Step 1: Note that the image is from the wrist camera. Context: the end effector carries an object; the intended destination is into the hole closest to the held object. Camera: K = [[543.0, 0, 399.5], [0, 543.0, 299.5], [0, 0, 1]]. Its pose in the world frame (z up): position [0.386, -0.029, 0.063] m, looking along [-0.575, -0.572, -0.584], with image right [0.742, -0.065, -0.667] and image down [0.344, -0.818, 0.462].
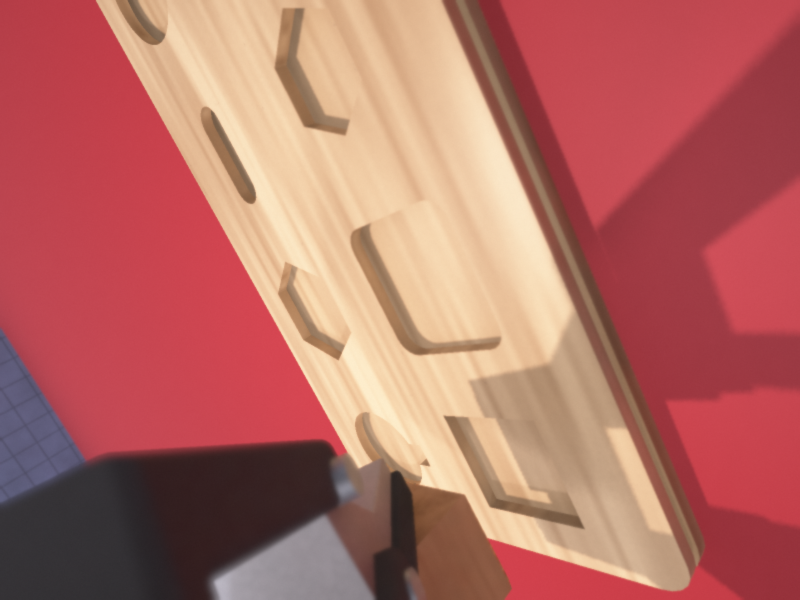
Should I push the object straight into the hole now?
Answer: Yes. It's lined up and straight, so push it straight in.

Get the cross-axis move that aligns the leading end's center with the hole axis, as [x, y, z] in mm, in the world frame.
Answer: [1.3, 0.6, 0.0]

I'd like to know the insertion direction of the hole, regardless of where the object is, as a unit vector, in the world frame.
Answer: [0.00, 0.00, -1.00]

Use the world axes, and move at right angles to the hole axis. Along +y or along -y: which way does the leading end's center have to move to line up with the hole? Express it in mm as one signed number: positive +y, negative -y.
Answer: 1

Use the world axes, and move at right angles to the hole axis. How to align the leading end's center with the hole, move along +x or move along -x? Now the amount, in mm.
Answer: 1 mm +x

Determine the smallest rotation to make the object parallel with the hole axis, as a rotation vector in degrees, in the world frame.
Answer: [0, 0, 0]

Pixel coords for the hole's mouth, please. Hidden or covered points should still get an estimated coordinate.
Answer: [509, 468]

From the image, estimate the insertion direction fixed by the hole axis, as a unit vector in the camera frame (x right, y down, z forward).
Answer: [0.67, -0.46, 0.58]

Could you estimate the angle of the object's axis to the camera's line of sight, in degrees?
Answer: 65

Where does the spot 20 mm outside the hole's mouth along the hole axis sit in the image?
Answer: [440, 549]

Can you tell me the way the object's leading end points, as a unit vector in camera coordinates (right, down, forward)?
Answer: [0.67, -0.46, 0.58]

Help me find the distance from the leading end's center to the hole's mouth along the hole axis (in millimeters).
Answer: 15

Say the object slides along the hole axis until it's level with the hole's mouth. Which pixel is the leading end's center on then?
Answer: [503, 467]

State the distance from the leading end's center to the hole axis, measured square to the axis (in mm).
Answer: 1
